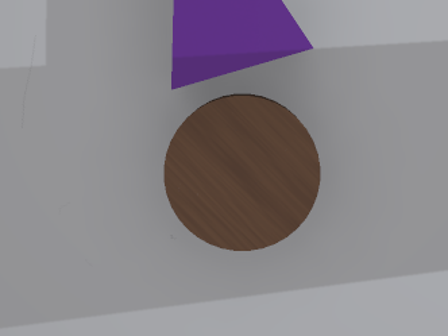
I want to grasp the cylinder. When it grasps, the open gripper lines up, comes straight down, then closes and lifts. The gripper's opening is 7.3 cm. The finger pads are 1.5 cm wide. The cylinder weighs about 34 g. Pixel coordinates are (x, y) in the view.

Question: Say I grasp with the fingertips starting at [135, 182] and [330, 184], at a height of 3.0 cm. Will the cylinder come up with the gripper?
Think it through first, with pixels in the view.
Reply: Way in: clear.
Between the pads: nothing. They close 1.0 cm short of it.
Answer: No
